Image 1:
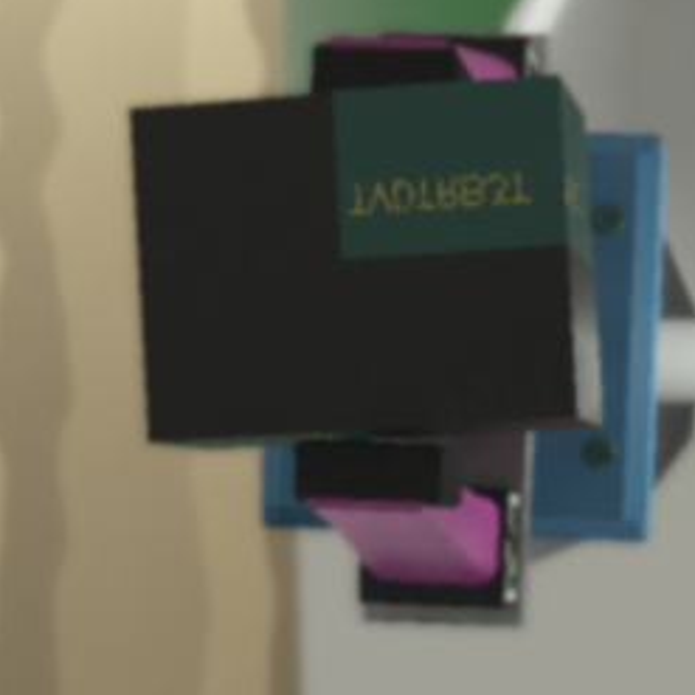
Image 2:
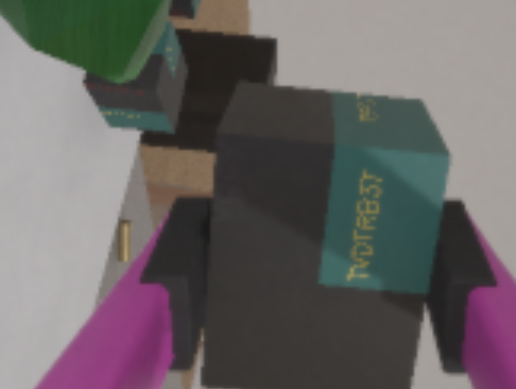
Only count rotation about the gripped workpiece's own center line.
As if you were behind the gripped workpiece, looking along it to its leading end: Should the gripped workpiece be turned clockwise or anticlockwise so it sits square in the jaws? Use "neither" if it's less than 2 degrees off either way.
Anticlockwise
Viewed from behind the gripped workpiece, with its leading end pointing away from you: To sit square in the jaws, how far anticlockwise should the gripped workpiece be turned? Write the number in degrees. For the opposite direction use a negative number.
5.6
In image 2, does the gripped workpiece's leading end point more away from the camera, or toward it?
Away
